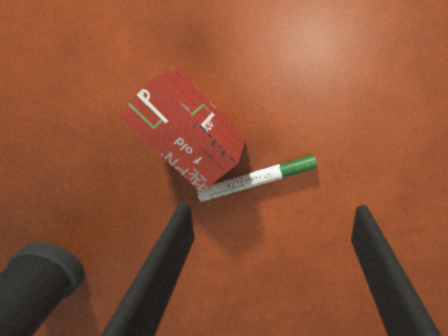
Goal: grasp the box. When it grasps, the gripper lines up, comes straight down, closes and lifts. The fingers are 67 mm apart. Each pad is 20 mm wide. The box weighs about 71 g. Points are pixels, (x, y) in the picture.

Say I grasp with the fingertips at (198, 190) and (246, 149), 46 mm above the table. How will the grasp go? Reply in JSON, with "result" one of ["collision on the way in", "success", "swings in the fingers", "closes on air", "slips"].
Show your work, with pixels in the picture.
Way in: clear.
The fingers overlap it by 16 mm from their tips.
Width at the pads: 47 mm
Once gripped, the pads press on it head-on.
Weight: about 71 g
Center of mass: (190, 129), 45 mm horizontally from the middle of where it's gripped
The pads can hold that.
Answer: {"result": "success"}
